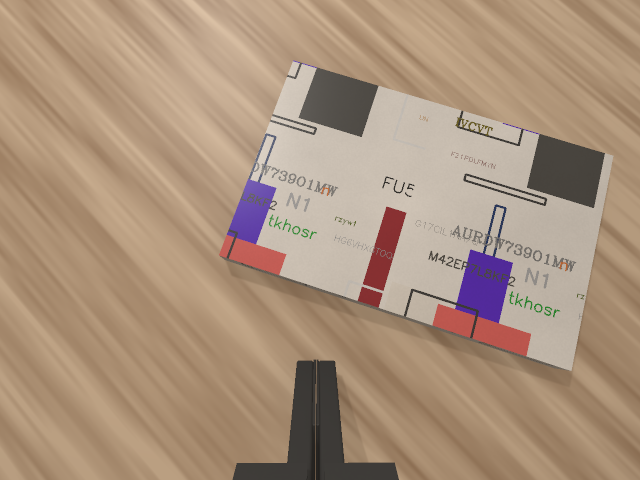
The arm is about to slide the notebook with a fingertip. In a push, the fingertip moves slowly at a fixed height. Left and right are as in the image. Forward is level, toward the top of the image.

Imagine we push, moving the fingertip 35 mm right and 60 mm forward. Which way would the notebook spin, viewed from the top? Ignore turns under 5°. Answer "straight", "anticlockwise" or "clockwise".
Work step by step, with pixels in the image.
The push goes from (316, 386) to (404, 230).
In the image, it goes mostly up.
The center of mass is at (418, 208).
The push's line passes through the center of mass.
Pushing up, through the center of mass, slides it with almost no turn.
Answer: straight

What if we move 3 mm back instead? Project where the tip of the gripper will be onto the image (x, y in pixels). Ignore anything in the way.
(315, 396)

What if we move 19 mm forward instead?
(316, 334)

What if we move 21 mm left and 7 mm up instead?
(257, 389)

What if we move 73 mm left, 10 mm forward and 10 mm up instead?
(109, 361)
